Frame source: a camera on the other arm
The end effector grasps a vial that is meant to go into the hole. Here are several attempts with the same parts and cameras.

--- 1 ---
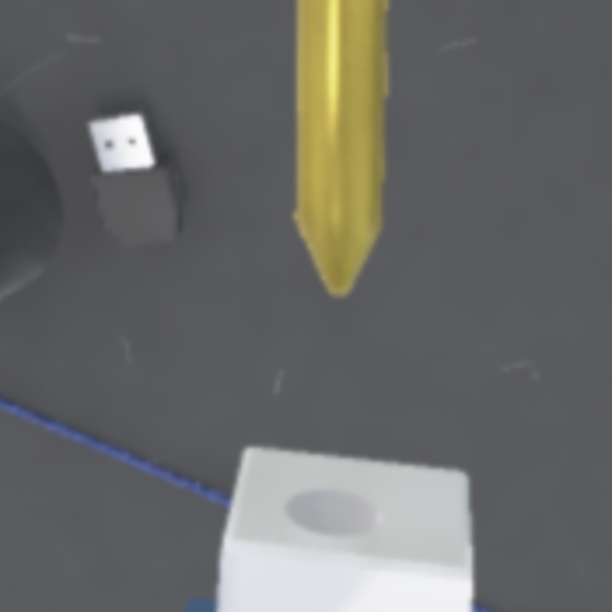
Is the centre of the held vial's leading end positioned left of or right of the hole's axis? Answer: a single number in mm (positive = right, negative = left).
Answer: -1

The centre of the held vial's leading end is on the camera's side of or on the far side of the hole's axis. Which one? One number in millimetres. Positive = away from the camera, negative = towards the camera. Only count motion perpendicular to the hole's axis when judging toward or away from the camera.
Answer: 13

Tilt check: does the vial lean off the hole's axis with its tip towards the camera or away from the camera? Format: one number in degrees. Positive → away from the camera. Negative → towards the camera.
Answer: 4.8

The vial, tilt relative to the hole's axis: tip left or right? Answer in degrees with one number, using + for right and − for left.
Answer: 3.7

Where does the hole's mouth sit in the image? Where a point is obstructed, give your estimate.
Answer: (333, 512)

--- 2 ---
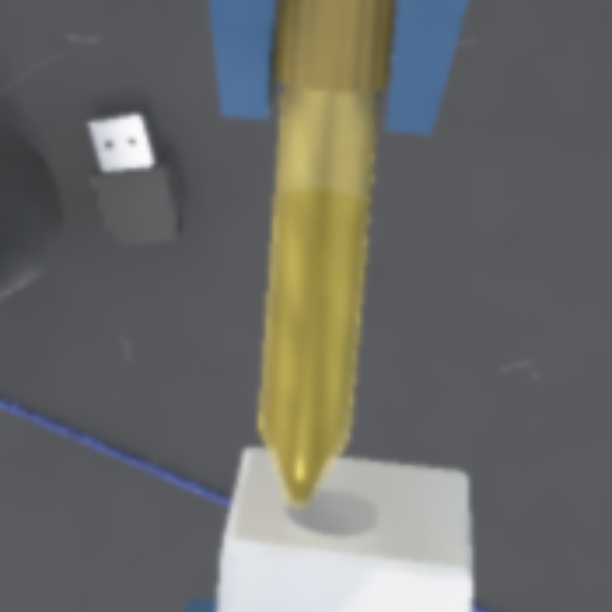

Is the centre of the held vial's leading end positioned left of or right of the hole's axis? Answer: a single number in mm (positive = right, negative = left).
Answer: -3

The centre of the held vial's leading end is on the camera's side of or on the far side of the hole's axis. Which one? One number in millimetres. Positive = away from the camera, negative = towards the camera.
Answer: -2

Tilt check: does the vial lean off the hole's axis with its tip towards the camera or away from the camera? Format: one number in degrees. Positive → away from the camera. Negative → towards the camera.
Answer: 0.0

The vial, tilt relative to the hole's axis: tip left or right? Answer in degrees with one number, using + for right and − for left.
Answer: 0.0

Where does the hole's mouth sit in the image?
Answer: (333, 512)

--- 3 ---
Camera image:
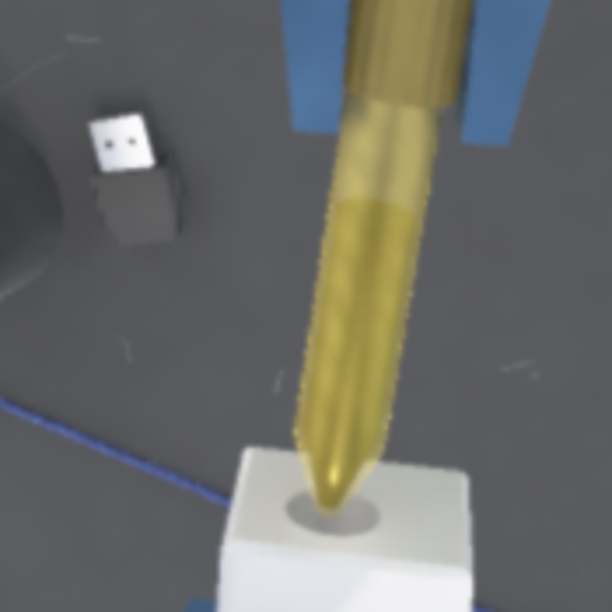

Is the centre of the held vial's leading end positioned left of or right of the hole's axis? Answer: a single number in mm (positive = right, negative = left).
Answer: -1

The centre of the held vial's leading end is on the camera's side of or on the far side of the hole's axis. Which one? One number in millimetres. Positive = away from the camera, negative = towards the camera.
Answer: -2

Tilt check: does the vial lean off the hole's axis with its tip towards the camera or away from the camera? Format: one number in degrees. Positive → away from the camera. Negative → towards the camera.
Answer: 0.2

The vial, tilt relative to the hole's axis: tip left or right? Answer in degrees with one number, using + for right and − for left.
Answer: -4.0

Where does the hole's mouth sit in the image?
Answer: (333, 512)

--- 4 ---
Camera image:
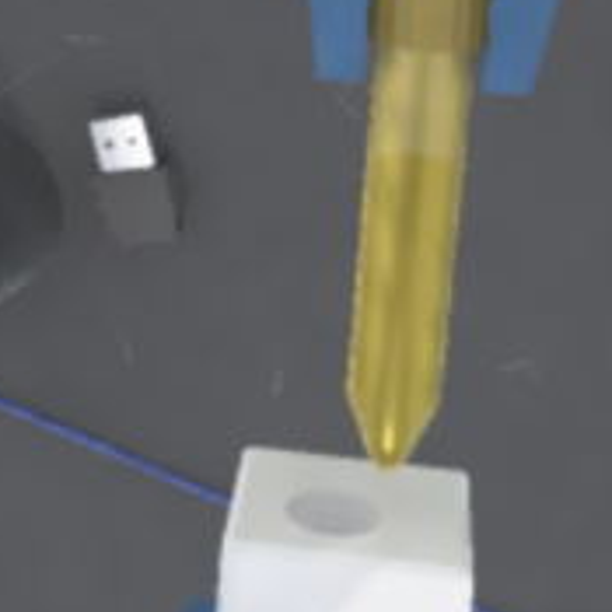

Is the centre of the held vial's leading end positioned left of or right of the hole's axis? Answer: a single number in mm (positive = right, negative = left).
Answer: 5

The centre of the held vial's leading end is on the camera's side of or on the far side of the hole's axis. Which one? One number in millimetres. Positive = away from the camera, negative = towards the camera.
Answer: 0

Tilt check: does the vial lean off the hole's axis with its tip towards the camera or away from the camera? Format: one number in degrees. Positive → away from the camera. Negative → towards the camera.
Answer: 0.0

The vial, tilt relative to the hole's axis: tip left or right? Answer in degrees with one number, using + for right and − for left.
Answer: 0.1

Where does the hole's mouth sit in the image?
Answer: (333, 512)

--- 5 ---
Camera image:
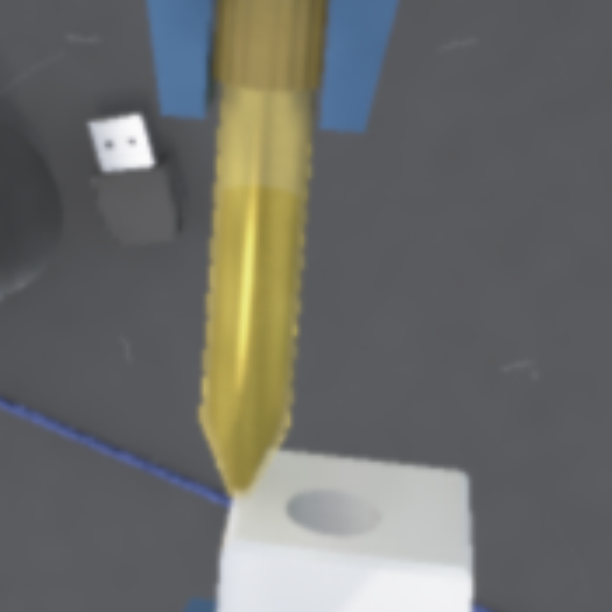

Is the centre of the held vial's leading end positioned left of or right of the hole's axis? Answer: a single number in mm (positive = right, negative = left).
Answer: -9

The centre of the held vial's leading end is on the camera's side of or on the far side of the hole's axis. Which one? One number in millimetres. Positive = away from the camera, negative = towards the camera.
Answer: 2

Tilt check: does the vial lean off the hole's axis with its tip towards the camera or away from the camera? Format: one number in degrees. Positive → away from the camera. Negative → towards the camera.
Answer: -0.2

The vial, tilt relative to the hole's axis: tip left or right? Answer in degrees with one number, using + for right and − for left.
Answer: -0.1

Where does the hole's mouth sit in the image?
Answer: (333, 512)

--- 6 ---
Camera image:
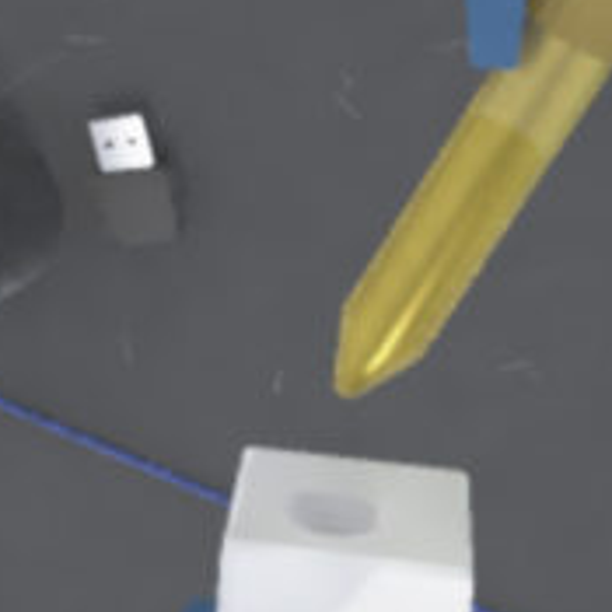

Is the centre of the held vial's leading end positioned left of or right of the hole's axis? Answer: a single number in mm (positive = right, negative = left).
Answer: 0

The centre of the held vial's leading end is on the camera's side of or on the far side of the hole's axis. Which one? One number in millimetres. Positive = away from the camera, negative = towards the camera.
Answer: 4

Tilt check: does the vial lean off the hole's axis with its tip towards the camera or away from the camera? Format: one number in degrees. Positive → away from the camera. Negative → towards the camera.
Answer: 6.5

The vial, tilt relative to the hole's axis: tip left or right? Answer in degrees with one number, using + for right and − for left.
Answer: -24.4

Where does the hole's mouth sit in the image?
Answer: (333, 512)

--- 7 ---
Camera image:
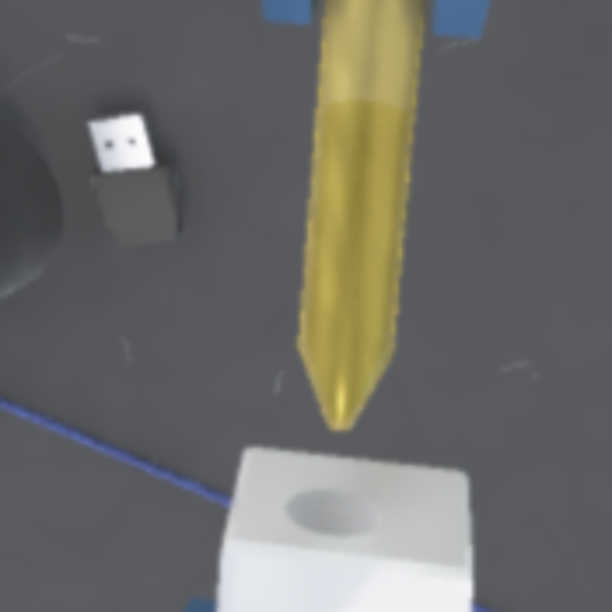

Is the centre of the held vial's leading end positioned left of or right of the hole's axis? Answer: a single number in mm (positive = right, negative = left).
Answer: 0

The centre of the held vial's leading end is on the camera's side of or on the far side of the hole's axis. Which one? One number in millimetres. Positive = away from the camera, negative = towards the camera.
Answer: -3

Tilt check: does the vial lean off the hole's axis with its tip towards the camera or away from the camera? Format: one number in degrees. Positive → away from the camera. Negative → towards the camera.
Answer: 0.0

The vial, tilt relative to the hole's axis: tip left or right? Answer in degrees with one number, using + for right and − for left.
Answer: 0.0

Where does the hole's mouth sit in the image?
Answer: (333, 512)

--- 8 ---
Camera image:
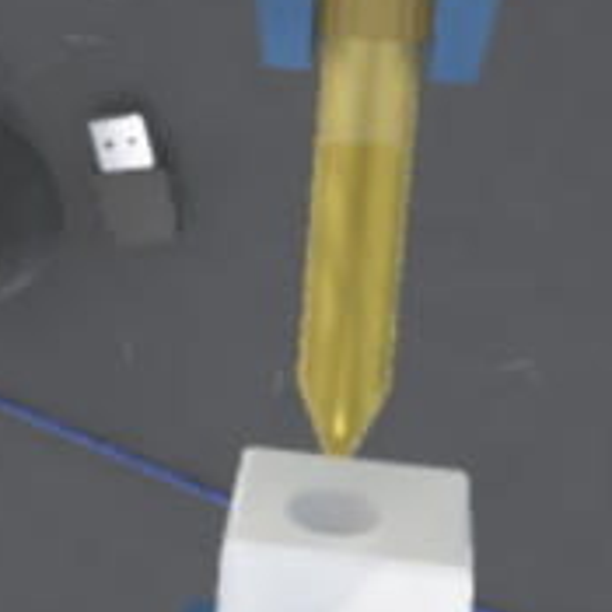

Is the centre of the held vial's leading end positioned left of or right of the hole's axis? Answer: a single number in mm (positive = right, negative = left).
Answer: 0

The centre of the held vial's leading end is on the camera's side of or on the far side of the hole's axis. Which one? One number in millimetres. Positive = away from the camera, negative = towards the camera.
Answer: 0

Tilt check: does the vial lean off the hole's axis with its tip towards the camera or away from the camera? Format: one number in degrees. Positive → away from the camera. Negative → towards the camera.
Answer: 0.0

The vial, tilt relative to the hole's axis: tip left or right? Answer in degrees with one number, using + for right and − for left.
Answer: 0.0

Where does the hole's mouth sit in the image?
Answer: (333, 512)
